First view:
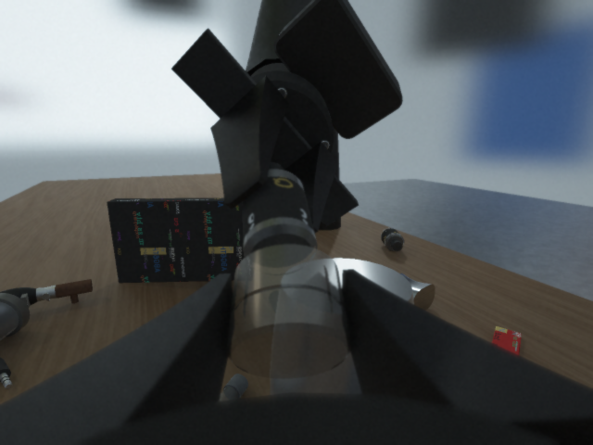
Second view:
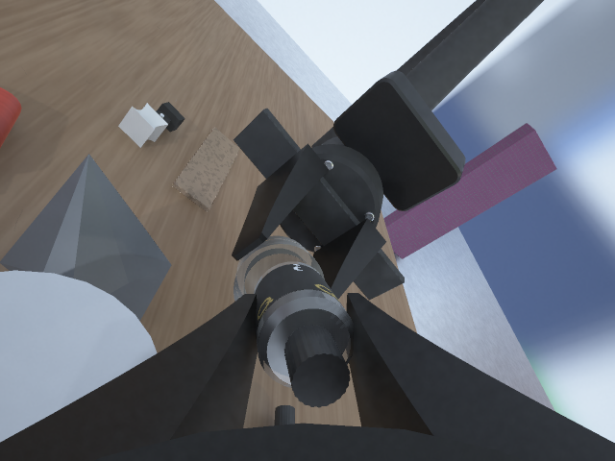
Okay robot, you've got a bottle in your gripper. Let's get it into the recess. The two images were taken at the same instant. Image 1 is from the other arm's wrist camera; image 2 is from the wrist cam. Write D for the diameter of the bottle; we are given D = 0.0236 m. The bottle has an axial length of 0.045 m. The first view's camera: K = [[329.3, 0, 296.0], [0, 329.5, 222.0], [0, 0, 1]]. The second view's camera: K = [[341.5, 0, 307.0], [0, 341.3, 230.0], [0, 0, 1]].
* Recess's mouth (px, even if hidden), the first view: (287, 278)
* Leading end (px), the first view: (281, 255)
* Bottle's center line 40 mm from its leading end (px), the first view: (271, 180)
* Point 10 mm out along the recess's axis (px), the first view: (286, 252)
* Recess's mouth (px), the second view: (280, 289)
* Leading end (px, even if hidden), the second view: (290, 295)
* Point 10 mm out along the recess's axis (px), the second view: (282, 298)
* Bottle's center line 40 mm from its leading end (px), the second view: (316, 366)
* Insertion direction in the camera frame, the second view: [-0.16, -0.11, 0.98]
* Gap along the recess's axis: 7.2 mm
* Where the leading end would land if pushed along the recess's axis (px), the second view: (287, 288)
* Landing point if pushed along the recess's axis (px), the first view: (281, 274)

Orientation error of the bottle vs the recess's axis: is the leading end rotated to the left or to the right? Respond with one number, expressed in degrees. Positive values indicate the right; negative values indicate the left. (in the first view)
+5

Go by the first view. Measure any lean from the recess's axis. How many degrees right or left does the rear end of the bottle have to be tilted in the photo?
5° right.

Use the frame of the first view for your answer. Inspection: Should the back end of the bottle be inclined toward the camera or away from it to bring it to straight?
The back end should be inclined 2° toward the camera.

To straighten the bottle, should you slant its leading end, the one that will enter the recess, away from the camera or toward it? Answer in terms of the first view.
away

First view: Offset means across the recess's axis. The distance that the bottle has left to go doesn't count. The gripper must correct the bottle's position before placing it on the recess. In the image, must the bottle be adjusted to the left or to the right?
To the right

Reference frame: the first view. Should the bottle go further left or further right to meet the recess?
right

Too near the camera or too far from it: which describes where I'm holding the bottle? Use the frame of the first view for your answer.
Too near the camera.

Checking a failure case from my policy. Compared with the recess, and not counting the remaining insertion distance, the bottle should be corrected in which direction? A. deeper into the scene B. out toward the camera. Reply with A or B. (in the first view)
A

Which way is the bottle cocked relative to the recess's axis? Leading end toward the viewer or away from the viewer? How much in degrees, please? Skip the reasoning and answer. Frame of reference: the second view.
Toward, 5°

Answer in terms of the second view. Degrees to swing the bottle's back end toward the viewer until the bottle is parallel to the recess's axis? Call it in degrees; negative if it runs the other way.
+5
